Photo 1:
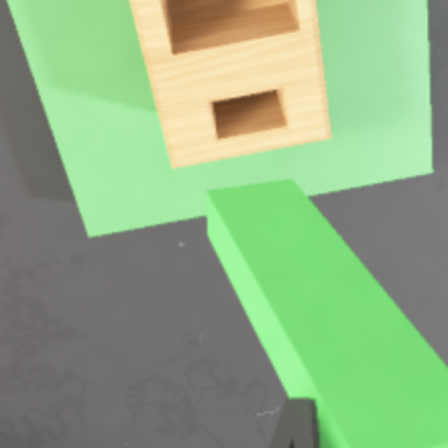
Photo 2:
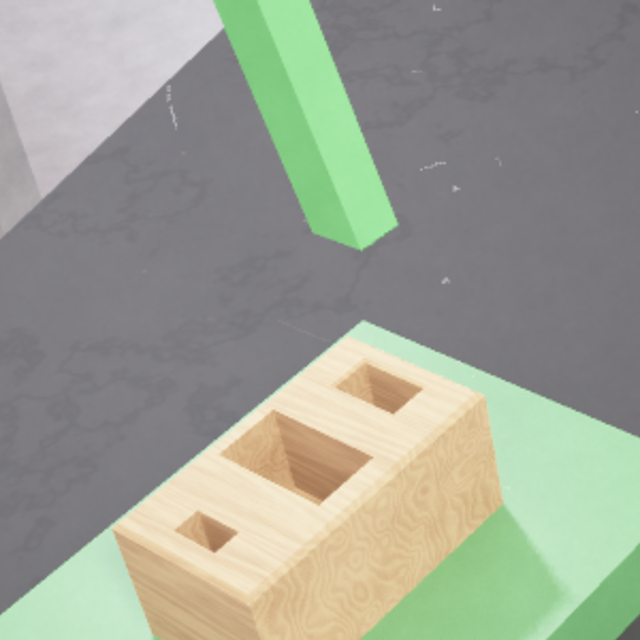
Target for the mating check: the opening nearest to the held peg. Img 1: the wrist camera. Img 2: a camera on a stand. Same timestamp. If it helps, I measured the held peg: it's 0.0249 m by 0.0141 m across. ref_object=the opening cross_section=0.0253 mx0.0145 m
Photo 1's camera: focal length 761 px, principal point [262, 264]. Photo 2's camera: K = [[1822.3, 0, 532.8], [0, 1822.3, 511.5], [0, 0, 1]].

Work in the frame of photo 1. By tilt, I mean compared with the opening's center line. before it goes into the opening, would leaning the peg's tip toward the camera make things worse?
no

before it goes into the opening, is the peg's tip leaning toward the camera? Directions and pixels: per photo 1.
no

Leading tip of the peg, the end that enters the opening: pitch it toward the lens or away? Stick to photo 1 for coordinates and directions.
Toward the lens

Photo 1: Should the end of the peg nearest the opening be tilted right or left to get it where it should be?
right

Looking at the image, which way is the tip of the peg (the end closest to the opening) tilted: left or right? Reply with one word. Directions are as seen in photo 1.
left

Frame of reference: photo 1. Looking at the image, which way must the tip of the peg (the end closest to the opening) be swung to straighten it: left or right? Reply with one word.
right

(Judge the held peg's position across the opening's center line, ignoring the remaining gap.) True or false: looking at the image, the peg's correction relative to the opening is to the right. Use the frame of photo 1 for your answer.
True

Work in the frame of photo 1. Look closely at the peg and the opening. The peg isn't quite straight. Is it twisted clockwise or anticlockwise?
clockwise
